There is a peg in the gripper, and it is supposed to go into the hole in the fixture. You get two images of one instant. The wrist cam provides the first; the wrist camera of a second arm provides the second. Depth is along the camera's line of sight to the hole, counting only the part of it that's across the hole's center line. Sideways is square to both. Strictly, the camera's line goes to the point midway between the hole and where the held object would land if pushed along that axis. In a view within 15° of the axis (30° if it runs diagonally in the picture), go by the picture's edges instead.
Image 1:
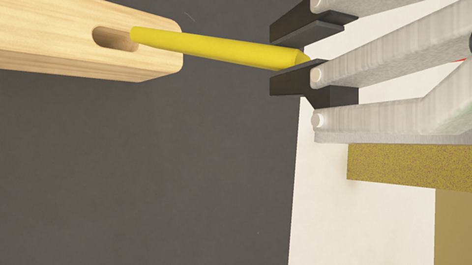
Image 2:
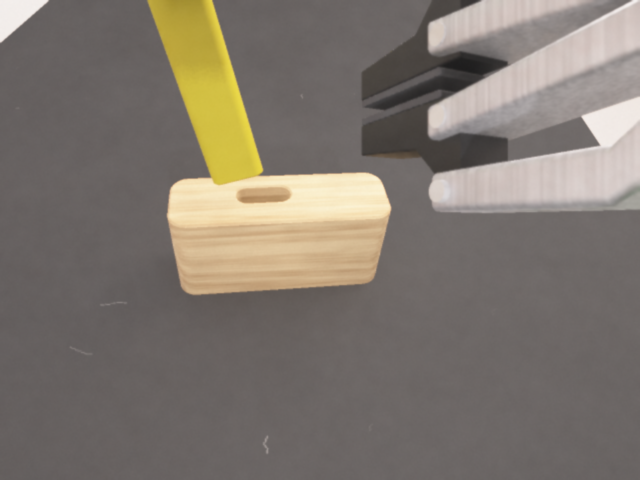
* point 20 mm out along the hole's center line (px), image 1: [133, 30]
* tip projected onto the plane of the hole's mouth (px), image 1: [136, 41]
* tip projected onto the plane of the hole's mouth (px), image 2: [239, 195]
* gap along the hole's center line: 11.3 mm

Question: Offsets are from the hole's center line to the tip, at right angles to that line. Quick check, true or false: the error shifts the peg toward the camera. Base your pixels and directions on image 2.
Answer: True

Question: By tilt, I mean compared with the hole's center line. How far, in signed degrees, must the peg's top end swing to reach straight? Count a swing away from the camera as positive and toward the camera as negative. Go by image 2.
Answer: -17°

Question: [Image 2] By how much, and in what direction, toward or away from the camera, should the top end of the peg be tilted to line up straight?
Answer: 17° toward the camera

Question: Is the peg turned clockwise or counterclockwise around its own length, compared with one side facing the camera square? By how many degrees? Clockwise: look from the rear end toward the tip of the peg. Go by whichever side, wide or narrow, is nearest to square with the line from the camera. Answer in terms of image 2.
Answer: clockwise, 10°

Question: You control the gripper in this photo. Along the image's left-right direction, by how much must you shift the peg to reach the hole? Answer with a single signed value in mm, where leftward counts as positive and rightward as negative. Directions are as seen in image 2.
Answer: -12.0 mm

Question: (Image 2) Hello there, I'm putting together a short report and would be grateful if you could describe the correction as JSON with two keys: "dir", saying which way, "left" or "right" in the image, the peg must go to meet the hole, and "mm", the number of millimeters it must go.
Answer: {"dir": "right", "mm": 12.0}
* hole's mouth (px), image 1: [117, 39]
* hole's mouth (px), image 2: [263, 193]

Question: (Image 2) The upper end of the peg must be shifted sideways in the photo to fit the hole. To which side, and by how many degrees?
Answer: Right, 15°
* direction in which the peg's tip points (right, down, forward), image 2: [0.23, 0.84, 0.49]
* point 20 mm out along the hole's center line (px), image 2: [263, 162]

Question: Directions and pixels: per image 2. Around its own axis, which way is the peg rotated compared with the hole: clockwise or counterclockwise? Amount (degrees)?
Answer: clockwise, 2°
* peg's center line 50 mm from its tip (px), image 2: [204, 75]
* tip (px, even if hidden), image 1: [145, 37]
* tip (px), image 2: [238, 178]
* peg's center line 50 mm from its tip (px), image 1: [213, 48]
